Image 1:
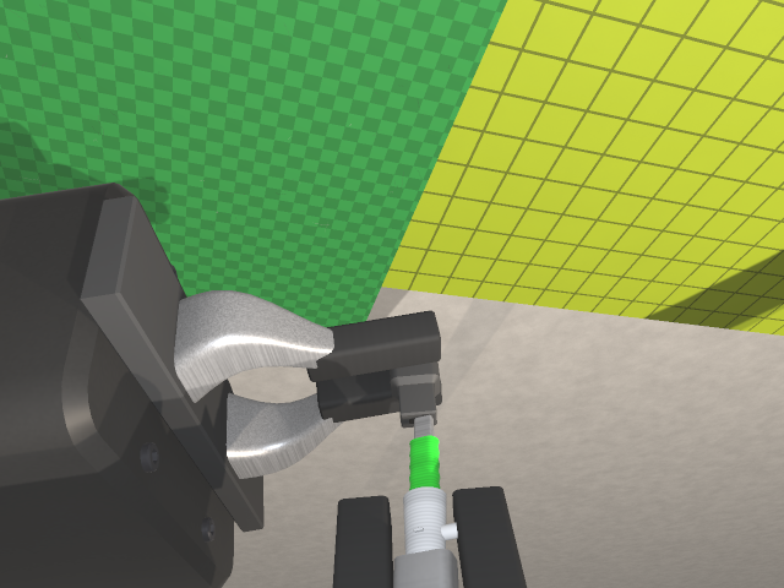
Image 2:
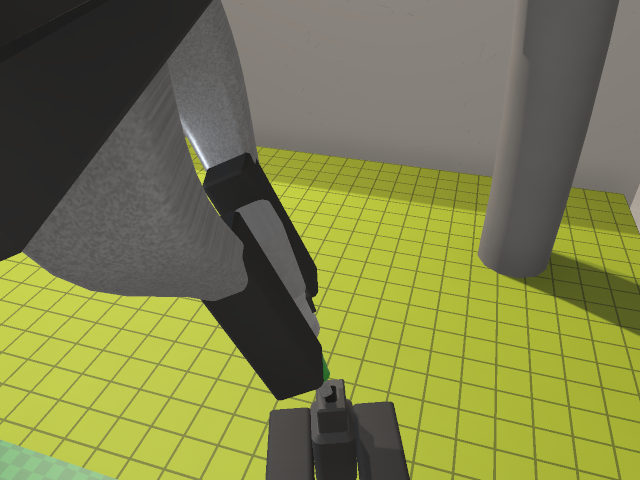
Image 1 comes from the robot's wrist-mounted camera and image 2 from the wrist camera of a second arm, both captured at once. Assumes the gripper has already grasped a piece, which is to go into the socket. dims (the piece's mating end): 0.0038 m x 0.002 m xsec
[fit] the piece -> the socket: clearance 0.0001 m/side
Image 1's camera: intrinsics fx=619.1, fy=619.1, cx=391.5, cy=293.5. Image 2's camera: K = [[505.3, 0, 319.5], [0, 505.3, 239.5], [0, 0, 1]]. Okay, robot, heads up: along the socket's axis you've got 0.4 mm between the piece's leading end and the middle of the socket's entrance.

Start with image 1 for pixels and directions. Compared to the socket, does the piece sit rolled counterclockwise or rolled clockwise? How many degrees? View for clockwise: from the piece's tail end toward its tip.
Counterclockwise, 18°
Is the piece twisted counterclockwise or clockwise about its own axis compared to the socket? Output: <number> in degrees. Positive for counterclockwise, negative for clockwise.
18
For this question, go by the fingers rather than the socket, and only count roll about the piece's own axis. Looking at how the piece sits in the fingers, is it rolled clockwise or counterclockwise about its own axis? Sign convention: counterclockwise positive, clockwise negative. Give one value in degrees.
18
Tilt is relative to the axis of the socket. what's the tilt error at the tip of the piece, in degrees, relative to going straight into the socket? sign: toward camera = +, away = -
-11°
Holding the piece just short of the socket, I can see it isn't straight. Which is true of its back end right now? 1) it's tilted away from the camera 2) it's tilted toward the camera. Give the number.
2
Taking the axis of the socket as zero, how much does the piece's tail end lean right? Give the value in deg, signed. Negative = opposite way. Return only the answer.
-4
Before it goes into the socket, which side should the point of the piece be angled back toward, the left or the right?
It should be angled back toward the left.
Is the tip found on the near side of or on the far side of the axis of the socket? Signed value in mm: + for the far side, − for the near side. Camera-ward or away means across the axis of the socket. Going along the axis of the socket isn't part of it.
-1
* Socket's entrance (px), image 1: (418, 420)
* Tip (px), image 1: (424, 419)
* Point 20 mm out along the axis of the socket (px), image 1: (428, 518)
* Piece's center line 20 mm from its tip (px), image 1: (424, 507)
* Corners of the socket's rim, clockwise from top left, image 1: (408, 418), (428, 417), (428, 422), (409, 424)
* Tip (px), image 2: (325, 388)
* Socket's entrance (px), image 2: (330, 393)
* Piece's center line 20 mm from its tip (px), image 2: (297, 321)
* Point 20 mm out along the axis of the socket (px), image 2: (325, 317)
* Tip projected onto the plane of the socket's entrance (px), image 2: (325, 389)
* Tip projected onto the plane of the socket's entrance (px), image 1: (423, 417)
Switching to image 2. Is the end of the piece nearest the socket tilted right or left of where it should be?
right
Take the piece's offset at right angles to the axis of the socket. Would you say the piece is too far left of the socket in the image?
Yes
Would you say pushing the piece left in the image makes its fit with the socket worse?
Yes
